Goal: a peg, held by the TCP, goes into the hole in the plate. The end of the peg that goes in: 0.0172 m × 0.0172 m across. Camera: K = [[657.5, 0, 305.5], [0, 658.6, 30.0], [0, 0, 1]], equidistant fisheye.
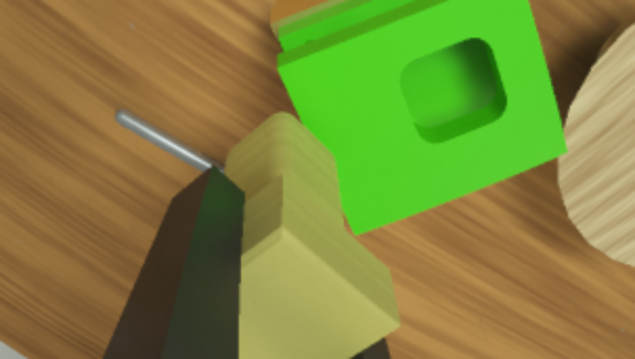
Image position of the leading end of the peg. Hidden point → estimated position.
(281, 161)
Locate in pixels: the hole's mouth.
(454, 92)
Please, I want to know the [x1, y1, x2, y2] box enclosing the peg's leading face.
[219, 105, 342, 212]
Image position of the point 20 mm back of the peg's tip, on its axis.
(279, 219)
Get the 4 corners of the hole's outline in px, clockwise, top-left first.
(393, 68), (486, 30), (512, 114), (423, 150)
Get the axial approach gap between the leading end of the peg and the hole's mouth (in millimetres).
3.4
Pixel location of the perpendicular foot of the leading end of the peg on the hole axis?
(459, 99)
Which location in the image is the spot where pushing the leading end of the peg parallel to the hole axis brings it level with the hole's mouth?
(281, 153)
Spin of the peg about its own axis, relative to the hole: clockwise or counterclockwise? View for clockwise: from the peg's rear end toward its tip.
Counterclockwise
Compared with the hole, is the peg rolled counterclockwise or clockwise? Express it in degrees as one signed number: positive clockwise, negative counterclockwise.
-20
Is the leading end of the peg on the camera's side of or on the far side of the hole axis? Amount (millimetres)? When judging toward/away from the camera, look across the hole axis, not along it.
3.6 mm to the far side
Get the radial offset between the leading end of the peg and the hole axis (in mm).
36.7
